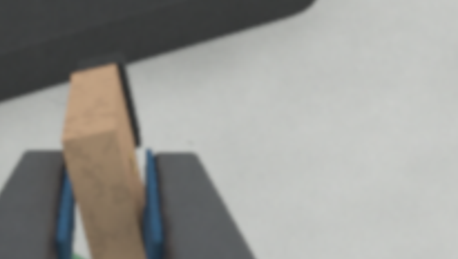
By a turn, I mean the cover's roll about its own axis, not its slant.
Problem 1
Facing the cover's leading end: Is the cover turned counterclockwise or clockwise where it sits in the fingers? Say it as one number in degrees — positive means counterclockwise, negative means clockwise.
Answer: -14
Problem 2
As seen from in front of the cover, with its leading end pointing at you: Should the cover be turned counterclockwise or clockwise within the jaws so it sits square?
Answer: counterclockwise
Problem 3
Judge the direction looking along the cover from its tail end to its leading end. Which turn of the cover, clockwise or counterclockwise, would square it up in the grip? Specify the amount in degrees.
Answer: clockwise, 14°
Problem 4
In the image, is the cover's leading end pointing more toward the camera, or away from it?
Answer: away
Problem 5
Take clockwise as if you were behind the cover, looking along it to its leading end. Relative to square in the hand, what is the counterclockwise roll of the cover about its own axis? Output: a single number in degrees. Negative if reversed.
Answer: 14
